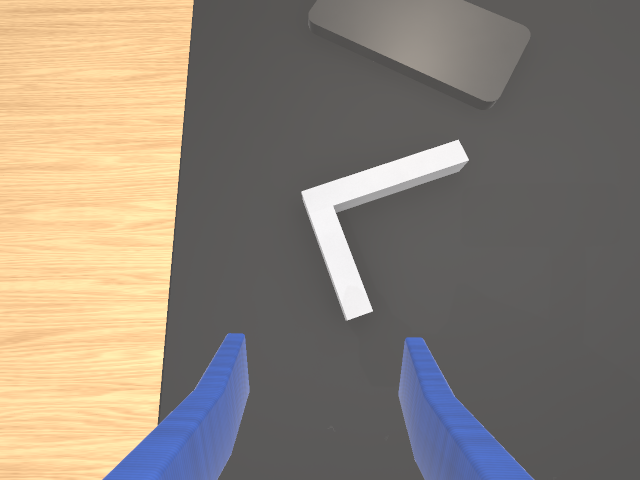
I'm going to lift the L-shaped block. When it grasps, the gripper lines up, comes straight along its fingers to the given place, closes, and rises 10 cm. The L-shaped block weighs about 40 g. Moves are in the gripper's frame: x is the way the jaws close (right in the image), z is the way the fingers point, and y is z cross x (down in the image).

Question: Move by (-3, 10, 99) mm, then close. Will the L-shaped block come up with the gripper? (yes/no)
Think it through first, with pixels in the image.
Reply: Open fingertips: (280, 262) and (361, 264)
Their height above the table: 12 mm
Way in: a finger hits the L-shaped block at (366, 292).
Answer: no

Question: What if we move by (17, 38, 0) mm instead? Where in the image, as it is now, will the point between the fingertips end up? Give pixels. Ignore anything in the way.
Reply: (370, 452)

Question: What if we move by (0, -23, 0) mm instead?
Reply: (325, 302)

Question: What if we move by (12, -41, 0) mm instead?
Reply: (369, 247)

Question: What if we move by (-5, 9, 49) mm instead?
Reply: (314, 306)
